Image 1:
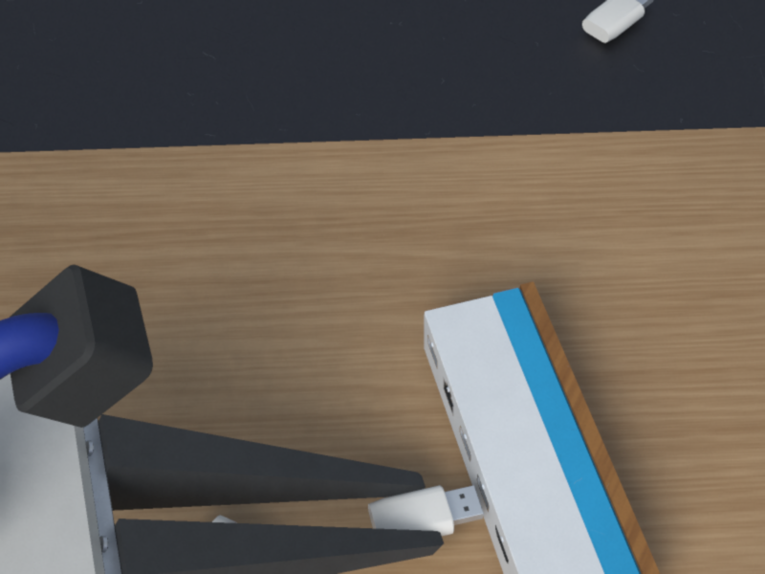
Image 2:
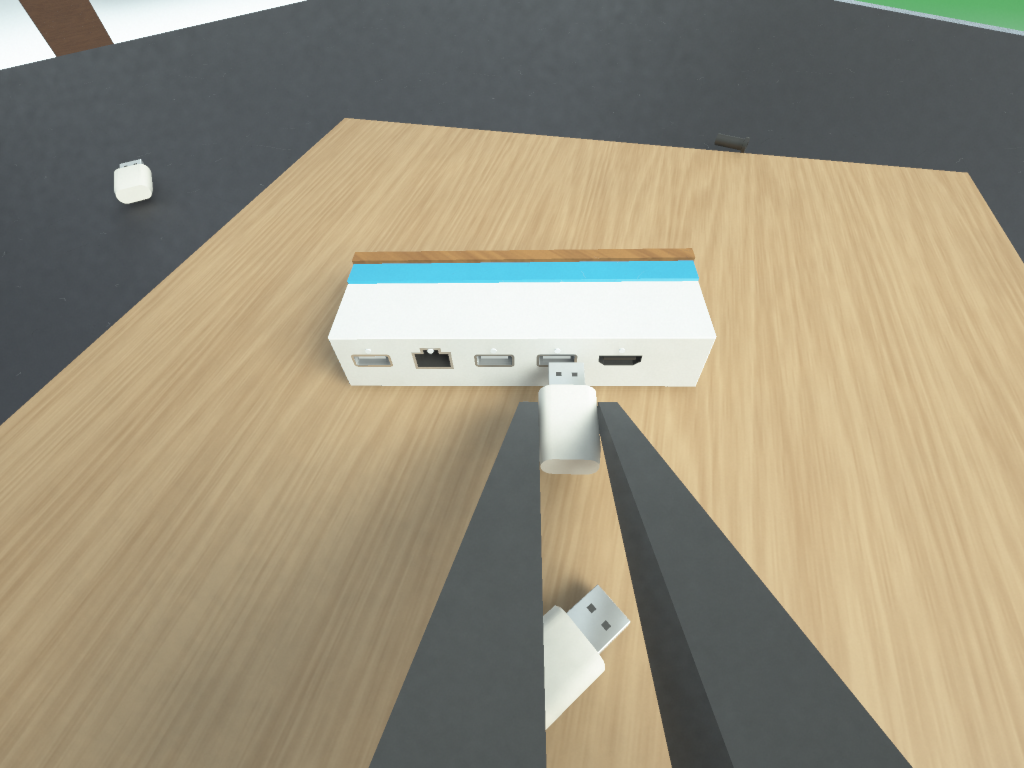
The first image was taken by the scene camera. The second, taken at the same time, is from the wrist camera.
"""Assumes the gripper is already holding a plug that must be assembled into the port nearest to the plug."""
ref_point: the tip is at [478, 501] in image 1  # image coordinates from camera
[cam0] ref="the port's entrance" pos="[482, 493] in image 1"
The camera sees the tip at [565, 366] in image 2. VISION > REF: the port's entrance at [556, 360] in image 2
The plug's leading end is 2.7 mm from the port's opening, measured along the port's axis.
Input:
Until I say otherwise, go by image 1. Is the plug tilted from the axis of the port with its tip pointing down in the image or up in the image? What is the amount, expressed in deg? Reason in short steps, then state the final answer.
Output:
Tip at [478, 501]
30 mm back along its center line: [400, 519]
If it were straight, that would be at [400, 522]
The difference has a component of 2.3 px up in the image
At about 2.77 px/mm, that's 2.3 / 2.77 = 0.8 mm
Its tail end leans asin(0.8 / 30) = 2° that way, so its tip points down in the image
Answer: down, 2 deg
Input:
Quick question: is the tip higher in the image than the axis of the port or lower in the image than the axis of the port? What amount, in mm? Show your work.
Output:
Tip at [478, 501], port at [482, 493]
Gap along the axis ≈ 2.7 mm
Pushed straight in, it lands at [485, 500]
Its miss has a component of 7.6 px down in the image
Scale that way ≈ 2.73 px/mm
Offset = 7.6 / 2.73 = 2.8 mm
Answer: lower, 2.8 mm
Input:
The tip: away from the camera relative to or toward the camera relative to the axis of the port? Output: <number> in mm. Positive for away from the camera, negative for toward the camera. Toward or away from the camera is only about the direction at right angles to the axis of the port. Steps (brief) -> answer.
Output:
Image 1: tip at [478, 501], port at [482, 493]
Image 2: tip at [565, 366], port at [556, 360]
Let g be the gap along the axis, d the offset away from image 1's camera, and s the offset downward in image 1
s ≈ 2.8 mm
In image 1 it looks 2.5 mm out along the axis: 0.98 g + 0.18 d = 2.5
In image 2 it looks 3.1 mm across the axis (right is positive): -0.48 d + 0.88 s = 3.1
Solving: g = 2.8 mm, d = -1.3 mm
Answer: -1.3
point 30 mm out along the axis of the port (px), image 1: [405, 513]
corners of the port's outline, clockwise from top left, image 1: [478, 475], [488, 504], [487, 510], [477, 481]
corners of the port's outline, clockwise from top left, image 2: [539, 355], [574, 355], [574, 365], [539, 365]
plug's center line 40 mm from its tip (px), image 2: [569, 466]
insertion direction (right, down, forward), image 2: [0.03, -0.78, 0.63]
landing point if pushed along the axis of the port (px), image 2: [565, 360]
